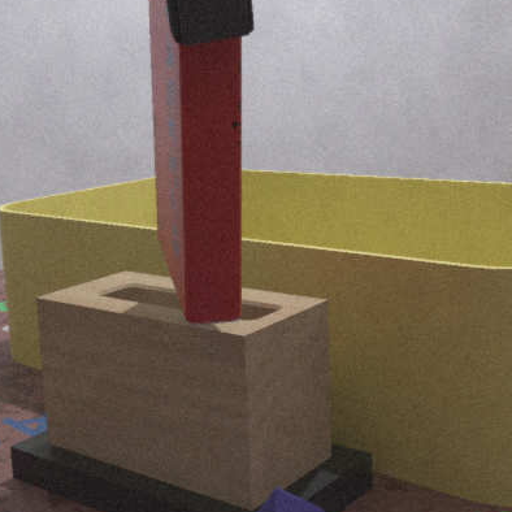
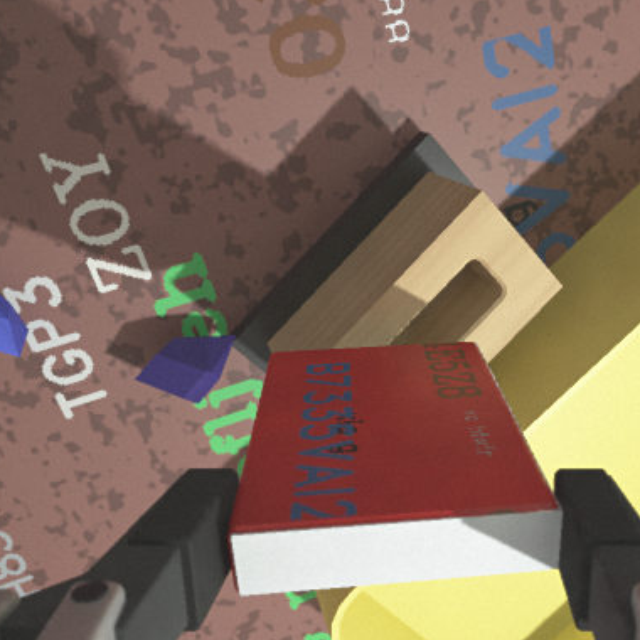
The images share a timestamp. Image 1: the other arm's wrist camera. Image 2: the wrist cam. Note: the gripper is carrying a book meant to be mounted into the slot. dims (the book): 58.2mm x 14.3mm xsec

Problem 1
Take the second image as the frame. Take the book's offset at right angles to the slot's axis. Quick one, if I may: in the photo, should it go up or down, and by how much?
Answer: Up, 1.3 mm
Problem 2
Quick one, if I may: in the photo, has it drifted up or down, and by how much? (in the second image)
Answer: Down, 1.3 mm
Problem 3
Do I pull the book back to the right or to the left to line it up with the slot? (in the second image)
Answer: right
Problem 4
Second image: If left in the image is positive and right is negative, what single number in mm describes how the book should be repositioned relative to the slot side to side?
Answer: -17.7 mm
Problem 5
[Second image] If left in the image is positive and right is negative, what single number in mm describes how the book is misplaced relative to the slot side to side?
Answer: +17.7 mm
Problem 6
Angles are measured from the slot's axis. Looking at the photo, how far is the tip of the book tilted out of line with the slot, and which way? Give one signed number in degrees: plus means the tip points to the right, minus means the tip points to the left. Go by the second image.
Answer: 12°
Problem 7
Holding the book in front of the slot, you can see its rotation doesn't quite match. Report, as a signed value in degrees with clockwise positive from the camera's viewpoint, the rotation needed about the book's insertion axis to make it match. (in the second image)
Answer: -42 degrees
